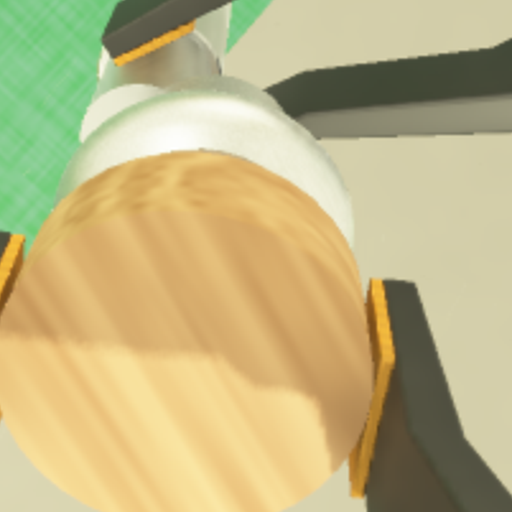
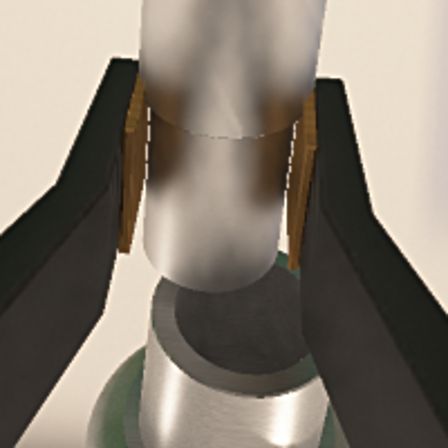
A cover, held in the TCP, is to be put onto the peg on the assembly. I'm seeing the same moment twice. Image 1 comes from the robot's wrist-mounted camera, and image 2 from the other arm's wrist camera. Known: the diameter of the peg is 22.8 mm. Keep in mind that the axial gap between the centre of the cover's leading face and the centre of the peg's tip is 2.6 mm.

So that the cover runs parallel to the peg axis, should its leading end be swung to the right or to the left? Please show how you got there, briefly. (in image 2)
Leading end at (247, 311)
20 mm back along its center line: (232, 401)
If it were straight, that would be at (236, 400)
The difference has a component of 3.9 px to the left
At about 6.06 px/mm, that's 3.9 / 6.06 = 0.6 mm
Its back end leans asin(0.6 / 20) = 2° that way, so its leading end points to the right
So: Left
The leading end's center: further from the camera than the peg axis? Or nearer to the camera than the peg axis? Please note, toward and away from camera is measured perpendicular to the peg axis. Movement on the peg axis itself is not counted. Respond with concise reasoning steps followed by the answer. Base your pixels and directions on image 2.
Image 2: leading end at (247, 311), peg at (210, 238)
Image 1: leading end at (214, 150), peg at (141, 140)
Let g be the gap along the axis, d the offset away from image 2's camera, and s the offset to the right in image 2
s ≈ 7.2 mm
In image 2 it looks 10.1 mm out along the axis: 0.73 g - 0.69 d + 0.02 s = 10.1
In image 1 it looks -1.6 mm out along the axis: 0.46 g + 0.63 d + 0.63 s = -1.6
Solving: g = 2.6 mm, d = -11.7 mm
So: Nearer
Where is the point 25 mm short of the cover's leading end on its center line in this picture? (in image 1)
(205, 215)
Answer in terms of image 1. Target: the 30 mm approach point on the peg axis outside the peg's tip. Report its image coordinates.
(118, 223)
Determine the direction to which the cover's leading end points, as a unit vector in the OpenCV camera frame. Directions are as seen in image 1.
[0.03, -0.34, 0.94]
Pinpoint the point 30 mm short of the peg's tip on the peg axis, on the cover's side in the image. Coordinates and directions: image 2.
(198, 366)
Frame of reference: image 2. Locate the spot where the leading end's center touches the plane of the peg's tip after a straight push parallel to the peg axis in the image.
(249, 298)
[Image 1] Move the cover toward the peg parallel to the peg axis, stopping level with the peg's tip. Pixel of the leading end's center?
(214, 144)
